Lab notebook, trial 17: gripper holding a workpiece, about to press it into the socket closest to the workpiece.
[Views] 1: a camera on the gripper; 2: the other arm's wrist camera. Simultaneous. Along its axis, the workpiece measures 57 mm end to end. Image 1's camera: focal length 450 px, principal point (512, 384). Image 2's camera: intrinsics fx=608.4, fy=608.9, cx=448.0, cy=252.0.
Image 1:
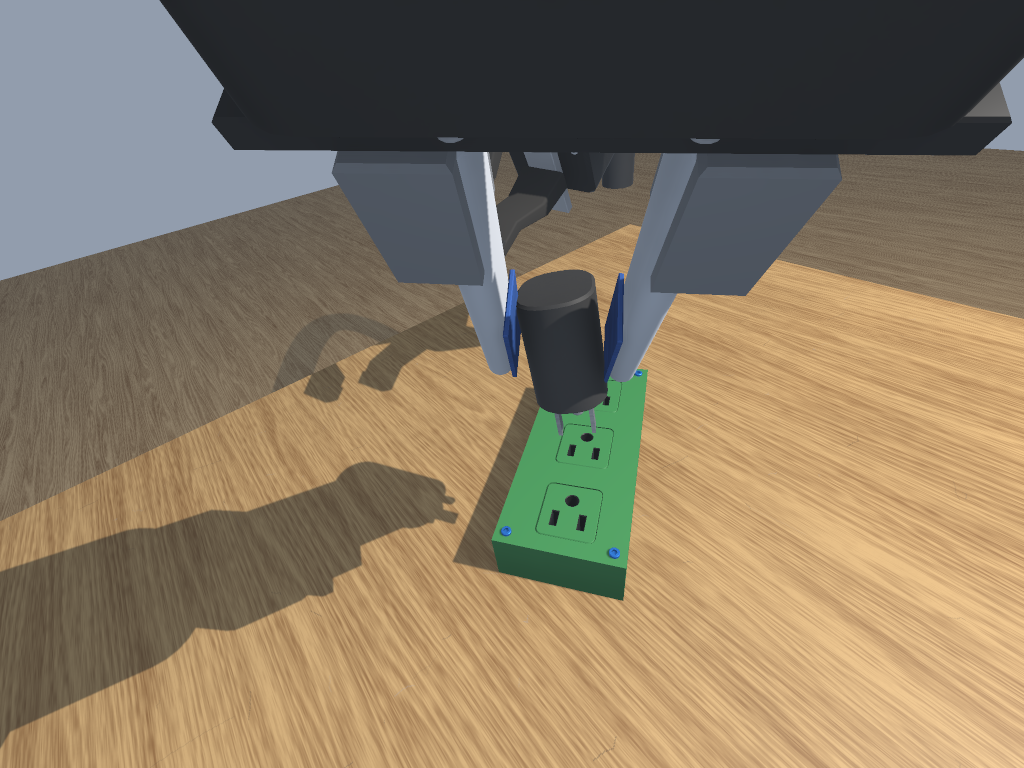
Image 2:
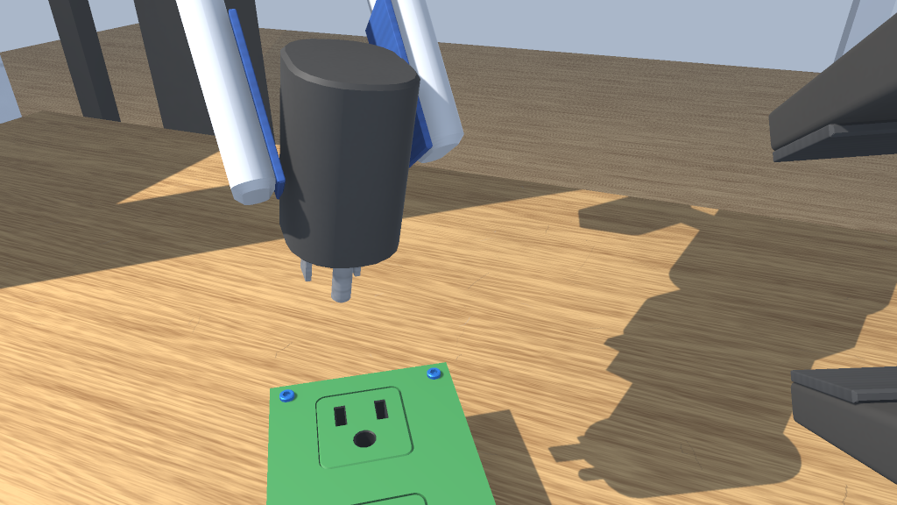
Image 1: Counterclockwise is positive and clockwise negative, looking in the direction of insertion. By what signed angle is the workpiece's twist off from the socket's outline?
+10°
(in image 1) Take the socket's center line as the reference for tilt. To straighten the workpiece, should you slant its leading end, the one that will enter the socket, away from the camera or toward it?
away
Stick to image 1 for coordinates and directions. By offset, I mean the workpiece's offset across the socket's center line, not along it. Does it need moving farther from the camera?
No.
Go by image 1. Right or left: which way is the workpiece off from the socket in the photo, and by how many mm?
Right, 4.7 mm
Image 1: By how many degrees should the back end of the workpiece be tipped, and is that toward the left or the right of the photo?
7°, toward the right.
